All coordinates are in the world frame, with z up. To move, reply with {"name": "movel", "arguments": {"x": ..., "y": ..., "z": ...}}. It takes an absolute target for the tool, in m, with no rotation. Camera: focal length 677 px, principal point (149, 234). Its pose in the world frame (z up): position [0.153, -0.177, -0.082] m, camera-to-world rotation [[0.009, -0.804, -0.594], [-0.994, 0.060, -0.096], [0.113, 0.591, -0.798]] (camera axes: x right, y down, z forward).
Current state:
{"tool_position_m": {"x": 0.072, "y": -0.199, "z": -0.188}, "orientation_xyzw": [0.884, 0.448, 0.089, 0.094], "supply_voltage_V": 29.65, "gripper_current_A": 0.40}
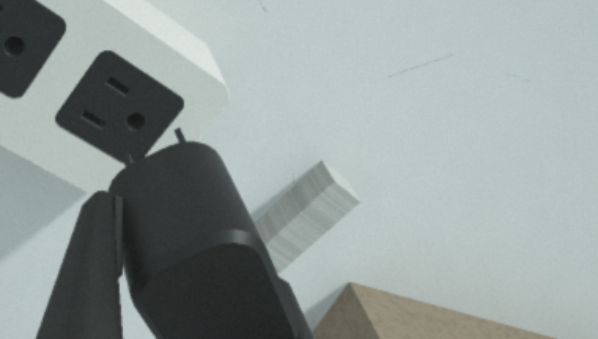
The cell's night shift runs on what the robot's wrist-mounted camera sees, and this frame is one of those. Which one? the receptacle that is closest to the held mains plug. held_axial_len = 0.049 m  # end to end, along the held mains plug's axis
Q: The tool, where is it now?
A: {"x": 0.072, "y": -0.199, "z": -0.188}

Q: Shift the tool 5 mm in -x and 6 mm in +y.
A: {"name": "movel", "arguments": {"x": 0.067, "y": -0.193, "z": -0.188}}
